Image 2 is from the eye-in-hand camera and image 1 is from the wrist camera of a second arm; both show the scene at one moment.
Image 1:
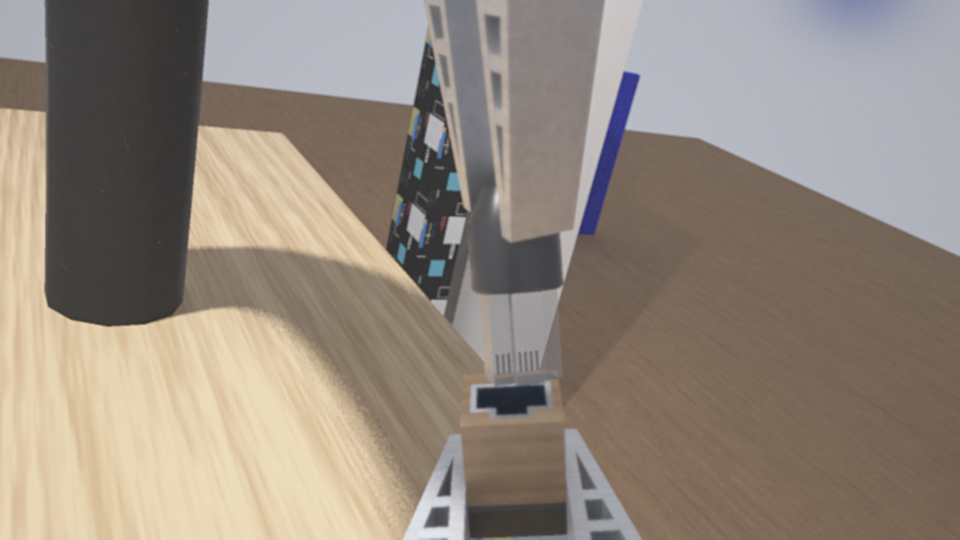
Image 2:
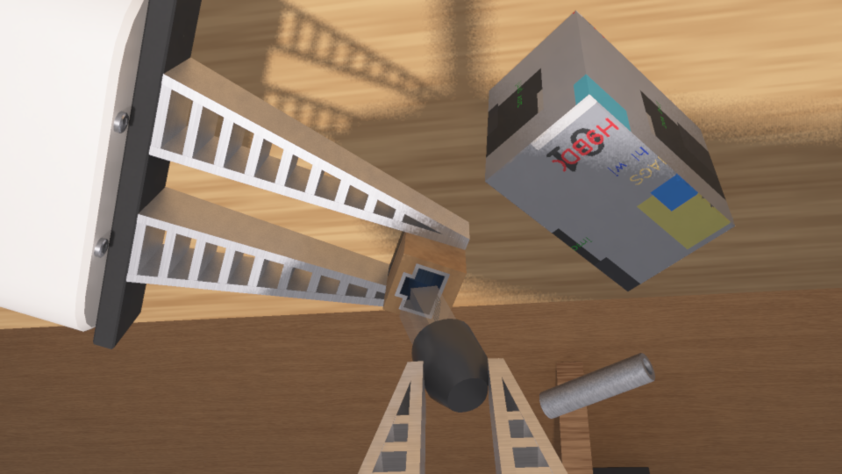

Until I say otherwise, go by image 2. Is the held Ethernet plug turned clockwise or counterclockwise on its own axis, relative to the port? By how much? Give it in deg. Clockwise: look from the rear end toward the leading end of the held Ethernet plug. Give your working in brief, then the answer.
Across its leading end, its midline runs from [404, 308] to [438, 304]
Matched to the port, that would run from [405, 304] to [437, 308]
So it's rolled about 15° counterclockwise
Answer: 15° counterclockwise
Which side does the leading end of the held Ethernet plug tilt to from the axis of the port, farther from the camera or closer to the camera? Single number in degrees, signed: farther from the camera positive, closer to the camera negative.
-5
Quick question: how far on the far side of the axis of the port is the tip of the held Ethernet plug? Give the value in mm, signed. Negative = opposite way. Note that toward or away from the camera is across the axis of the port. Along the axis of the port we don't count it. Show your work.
Image 2: leading end at [421, 306], port at [424, 291]
Image 1: leading end at [523, 378], port at [511, 396]
Let g be the gap along the axis, d the offset away from image 2's camera, and s the offset to the right in image 2
s ≈ -0.4 mm
In image 2 it looks 3.5 mm out along the axis: 0.5 g + 0.87 d = 3.5
In image 1 it looks 2.8 mm out along the axis: 0.85 g + 0.15 d + 0.51 s = 2.8
Solving: g = 3.1 mm, d = 2.2 mm
Answer: 2.2
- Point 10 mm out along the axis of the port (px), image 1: [508, 344]
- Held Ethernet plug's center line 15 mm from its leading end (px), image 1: [517, 289]
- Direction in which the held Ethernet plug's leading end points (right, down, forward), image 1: [0.07, 1.00, 0.06]
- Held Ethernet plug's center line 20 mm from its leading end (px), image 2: [448, 358]
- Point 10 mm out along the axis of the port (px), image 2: [423, 313]
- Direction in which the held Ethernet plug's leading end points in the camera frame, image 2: [-0.30, -0.50, 0.81]
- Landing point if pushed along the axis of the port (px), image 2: [421, 299]
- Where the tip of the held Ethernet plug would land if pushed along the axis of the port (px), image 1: [524, 395]
